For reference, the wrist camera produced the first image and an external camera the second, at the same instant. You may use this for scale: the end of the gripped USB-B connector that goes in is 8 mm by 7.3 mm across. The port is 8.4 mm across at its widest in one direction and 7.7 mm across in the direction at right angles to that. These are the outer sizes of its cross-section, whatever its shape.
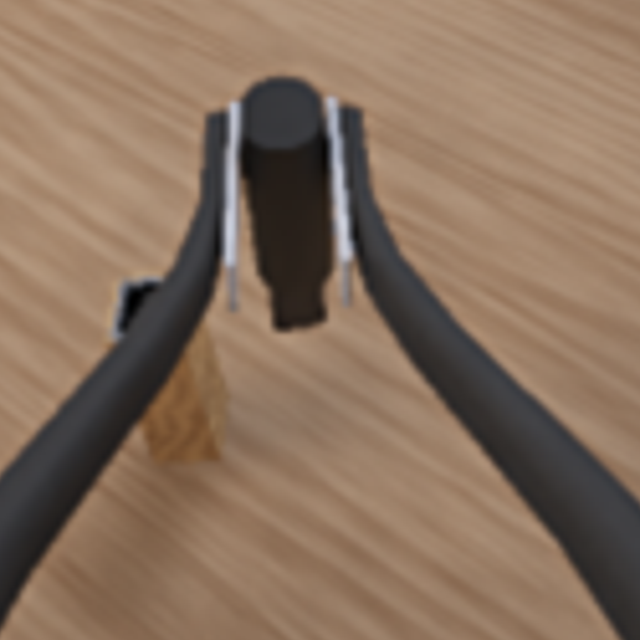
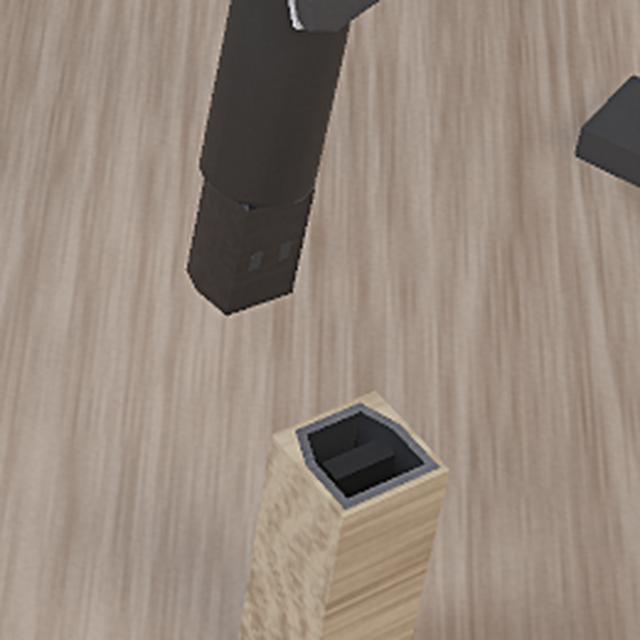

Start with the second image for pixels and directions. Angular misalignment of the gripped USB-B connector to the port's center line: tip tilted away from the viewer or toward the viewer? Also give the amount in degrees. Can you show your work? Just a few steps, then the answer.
If it were straight, the gripped USB-B connector would be seen about 47° from end-on
It's seen about 56° from end-on
Its back end leans 56 - 47 = 9° away from the viewer, so its tip points toward the viewer
Answer: Toward, 9 degrees
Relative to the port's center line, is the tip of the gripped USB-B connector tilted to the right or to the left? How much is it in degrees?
Left, 3 degrees
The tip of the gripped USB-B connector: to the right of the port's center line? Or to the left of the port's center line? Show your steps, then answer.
Tip at (233, 285), port at (359, 452)
Gap along the axis ≈ 1.3 mm
Pushed straight in, it lands at (232, 295)
Its miss has a component of 151.3 px to the left
Scale that way ≈ 11.25 px/mm
Offset = 151.3 / 11.25 = 13.4 mm
Answer: Left
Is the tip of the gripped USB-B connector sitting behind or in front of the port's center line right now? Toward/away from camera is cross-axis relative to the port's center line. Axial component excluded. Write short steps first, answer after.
The second image: tip at (233, 285), port at (359, 452)
The first image: tip at (299, 304), port at (148, 307)
Let g be the gap along the axis, d the offset away from the second image's camera, and s the offset to the right in the second image
s ≈ -13.4 mm
In the second image it looks 12.5 mm out along the axis: 0.69 g + 0.72 d + 0.03 s = 12.5
In the first image it looks -7.0 mm out along the axis: 0.61 g - 0.72 d - 0.32 s = -7.0
Solving: g = 1.2 mm, d = 16.7 mm
Answer: Behind
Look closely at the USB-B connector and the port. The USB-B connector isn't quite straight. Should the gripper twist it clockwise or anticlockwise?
clockwise
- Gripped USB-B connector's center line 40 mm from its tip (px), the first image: (283, 139)
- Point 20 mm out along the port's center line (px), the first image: (115, 217)
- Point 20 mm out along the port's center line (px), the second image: (391, 286)
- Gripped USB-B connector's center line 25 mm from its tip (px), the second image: (281, 53)
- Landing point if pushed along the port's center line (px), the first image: (300, 310)
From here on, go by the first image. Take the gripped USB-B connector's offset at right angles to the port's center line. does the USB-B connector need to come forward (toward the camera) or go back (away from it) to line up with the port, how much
back, 8.0 mm
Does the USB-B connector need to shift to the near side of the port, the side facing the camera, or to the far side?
far
